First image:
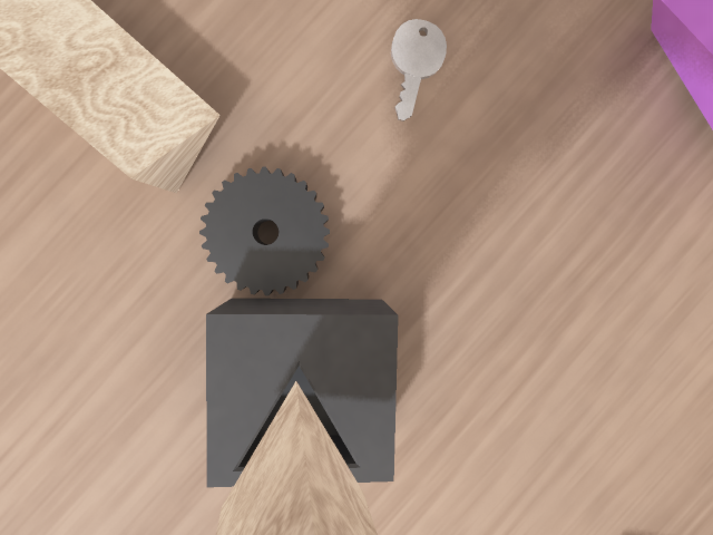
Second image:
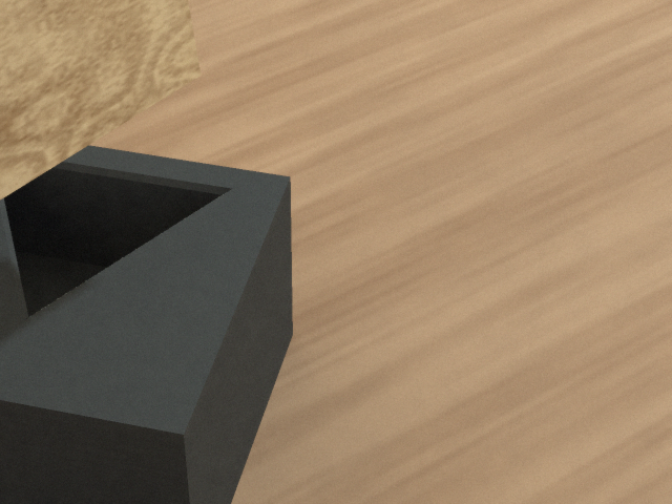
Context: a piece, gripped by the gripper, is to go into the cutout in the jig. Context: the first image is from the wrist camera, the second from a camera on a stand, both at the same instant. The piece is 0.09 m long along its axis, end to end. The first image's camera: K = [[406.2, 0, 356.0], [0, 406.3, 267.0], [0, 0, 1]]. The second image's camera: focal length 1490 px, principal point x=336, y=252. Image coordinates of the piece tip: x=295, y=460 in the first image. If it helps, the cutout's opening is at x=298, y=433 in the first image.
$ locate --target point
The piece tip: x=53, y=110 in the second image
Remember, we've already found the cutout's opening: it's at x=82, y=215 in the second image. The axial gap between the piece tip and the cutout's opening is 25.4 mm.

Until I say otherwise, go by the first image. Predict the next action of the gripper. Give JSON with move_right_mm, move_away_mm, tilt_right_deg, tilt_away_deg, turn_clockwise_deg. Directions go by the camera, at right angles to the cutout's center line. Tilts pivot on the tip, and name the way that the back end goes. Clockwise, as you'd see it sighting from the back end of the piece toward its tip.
{"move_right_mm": -0.2, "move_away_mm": 4.1, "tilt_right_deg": -6, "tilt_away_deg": 0, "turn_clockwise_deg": 0}
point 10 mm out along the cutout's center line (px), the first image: x=296, y=447
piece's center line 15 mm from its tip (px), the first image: x=297, y=491
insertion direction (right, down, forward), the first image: [-0.09, -0.07, 0.99]
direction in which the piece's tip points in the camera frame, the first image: [-0.19, -0.07, 0.98]
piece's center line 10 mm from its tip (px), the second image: x=39, y=57
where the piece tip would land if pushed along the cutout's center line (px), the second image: x=70, y=230
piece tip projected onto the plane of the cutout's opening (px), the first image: x=299, y=422
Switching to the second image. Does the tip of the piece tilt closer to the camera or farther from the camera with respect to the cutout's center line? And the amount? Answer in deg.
3° closer
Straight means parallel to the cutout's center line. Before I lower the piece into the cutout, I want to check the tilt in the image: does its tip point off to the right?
Yes
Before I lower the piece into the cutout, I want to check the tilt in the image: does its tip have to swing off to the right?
No
